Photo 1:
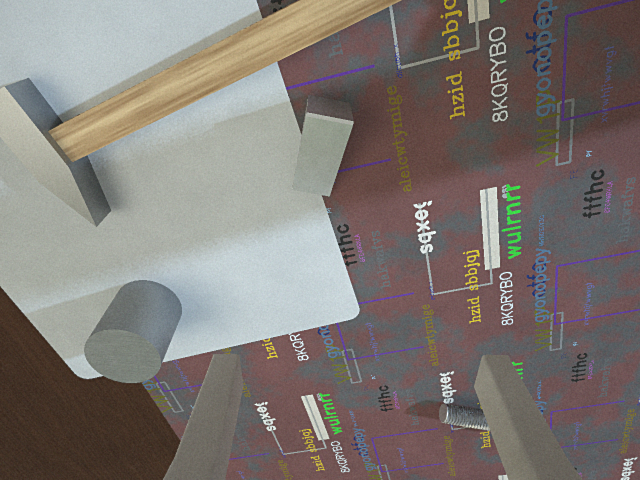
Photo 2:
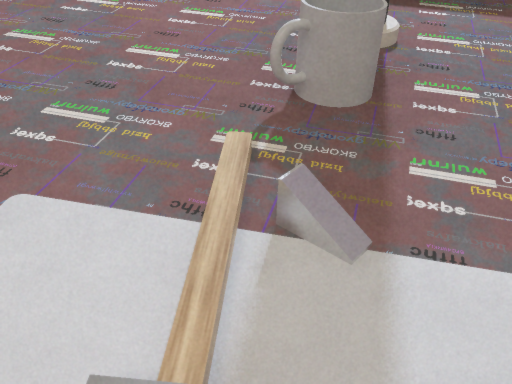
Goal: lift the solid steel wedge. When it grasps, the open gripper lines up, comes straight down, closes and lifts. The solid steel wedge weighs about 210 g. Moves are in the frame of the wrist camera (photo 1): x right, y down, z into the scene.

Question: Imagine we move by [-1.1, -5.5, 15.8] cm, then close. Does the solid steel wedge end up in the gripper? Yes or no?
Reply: No
